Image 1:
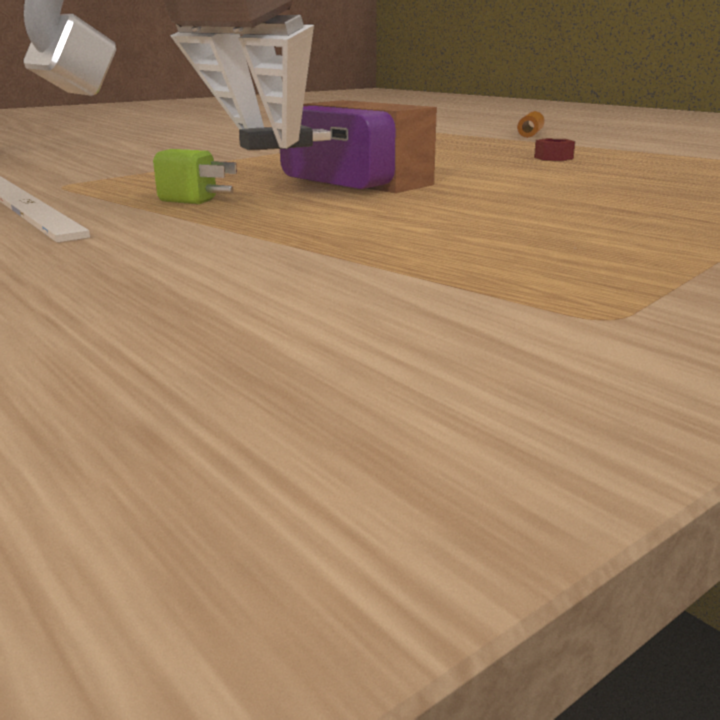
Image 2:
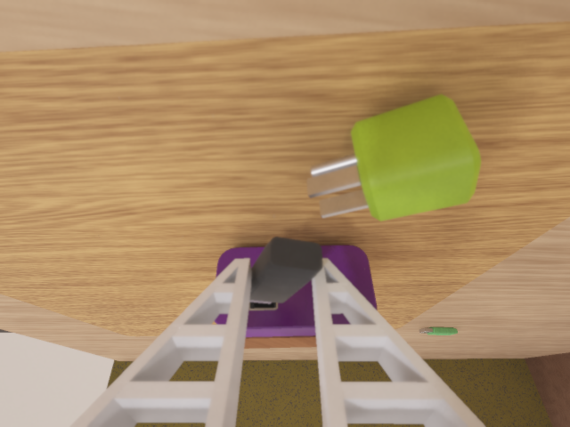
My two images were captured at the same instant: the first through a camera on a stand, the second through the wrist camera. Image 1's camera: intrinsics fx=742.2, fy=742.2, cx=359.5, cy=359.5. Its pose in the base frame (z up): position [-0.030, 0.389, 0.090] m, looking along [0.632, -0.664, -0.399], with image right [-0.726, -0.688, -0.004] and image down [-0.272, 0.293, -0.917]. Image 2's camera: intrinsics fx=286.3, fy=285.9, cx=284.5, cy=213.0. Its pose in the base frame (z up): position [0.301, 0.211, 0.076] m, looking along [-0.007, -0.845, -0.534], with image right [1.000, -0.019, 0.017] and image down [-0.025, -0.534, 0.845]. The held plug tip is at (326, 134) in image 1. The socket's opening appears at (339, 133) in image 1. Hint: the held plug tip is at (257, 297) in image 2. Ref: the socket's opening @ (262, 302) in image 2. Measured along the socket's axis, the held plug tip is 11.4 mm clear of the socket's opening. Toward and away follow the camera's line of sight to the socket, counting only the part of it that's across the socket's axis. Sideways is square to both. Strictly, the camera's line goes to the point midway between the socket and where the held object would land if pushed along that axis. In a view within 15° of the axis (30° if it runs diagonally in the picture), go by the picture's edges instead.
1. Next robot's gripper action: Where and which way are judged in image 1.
Tilt the held plug's rear end 3° down in the image and 20° toward the camera, pivoting on its tip. Move the held plug 1.5 mm away from the camera. Then slide it straight in.
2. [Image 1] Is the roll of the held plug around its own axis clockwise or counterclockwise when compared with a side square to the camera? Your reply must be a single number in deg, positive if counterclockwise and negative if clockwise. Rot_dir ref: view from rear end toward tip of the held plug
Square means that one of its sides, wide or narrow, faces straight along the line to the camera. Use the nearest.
-8
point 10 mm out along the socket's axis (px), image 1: (326, 135)
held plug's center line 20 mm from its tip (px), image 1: (294, 136)
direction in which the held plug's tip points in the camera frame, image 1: [0.89, -0.18, 0.41]
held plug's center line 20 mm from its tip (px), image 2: (270, 283)
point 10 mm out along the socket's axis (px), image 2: (261, 296)
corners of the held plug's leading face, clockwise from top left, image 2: (244, 291), (270, 294), (270, 303), (244, 301)
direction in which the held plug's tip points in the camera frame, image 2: [-0.32, 0.51, 0.80]
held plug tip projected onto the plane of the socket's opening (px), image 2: (260, 304)
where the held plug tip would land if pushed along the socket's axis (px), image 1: (340, 132)
